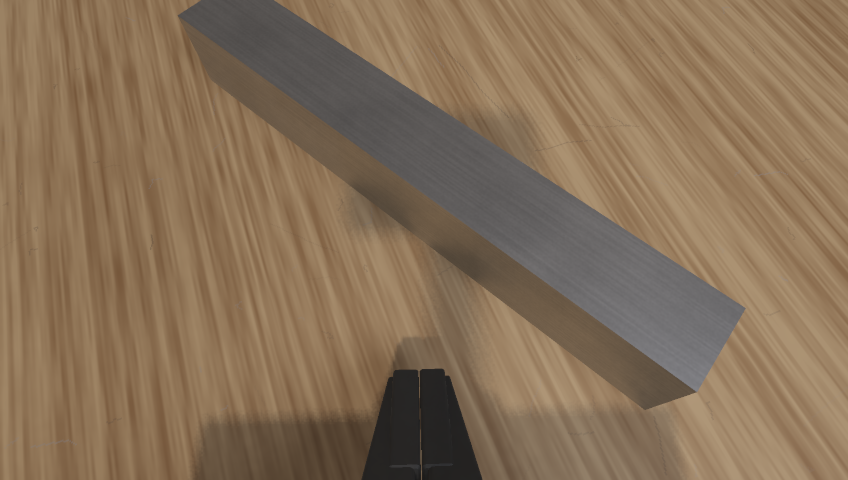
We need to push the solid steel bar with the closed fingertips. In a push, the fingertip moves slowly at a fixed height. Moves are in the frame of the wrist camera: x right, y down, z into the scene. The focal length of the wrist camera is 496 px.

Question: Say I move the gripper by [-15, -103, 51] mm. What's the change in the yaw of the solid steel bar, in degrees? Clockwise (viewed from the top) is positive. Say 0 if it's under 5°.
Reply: 11

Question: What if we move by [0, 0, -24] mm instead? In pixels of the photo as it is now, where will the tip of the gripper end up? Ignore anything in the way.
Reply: [418, 428]
